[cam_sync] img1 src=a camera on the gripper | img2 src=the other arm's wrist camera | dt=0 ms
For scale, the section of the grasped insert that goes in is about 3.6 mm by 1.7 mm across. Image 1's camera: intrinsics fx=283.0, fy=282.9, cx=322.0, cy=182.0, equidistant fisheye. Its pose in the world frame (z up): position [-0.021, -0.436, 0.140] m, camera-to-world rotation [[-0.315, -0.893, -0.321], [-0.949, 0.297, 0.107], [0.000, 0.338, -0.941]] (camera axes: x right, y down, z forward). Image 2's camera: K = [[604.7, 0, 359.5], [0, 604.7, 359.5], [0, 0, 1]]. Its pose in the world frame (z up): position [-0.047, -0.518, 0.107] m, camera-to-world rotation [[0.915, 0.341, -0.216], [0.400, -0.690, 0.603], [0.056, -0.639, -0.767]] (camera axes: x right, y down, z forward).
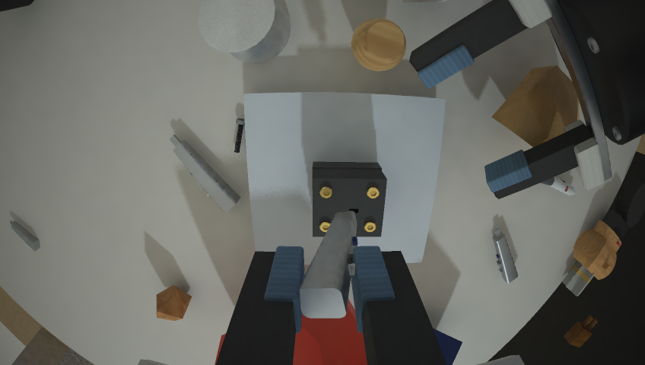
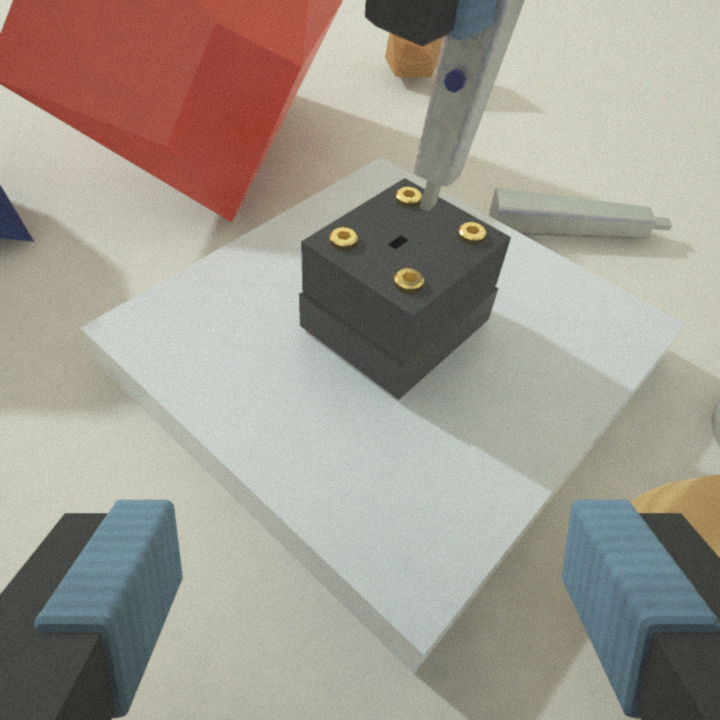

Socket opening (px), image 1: (353,210)
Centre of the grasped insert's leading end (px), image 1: (348,212)
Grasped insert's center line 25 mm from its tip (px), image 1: (338,247)
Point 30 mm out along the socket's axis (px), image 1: (363,251)
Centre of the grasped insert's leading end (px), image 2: (427,206)
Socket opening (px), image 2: (398,242)
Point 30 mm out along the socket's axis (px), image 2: (419,81)
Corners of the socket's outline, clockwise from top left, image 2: (387,244), (400,235), (409,240), (395,249)
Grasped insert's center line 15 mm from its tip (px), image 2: (452,121)
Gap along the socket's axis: 0.80 cm
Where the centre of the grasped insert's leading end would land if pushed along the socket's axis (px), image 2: (421,242)
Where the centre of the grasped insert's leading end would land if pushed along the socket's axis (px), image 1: (346,204)
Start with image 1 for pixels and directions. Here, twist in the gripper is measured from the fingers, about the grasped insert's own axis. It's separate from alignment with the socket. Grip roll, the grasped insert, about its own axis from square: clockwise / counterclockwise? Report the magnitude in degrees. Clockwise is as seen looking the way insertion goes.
12° counterclockwise
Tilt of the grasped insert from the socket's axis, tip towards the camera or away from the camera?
Away
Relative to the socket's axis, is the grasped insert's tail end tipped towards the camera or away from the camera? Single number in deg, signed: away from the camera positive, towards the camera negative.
-3
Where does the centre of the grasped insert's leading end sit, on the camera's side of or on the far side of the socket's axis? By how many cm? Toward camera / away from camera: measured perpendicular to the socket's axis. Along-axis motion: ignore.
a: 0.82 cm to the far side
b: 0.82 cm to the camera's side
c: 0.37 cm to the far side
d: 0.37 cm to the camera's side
d
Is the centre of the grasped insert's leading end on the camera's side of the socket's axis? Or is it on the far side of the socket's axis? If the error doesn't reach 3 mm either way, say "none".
Camera's side
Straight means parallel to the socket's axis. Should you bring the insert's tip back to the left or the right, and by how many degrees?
The left, 11°
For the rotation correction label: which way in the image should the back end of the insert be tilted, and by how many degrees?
Right, 11°
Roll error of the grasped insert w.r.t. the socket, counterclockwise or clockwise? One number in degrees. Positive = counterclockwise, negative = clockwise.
13
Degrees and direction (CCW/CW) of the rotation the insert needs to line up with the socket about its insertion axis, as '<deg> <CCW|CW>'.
13 CW
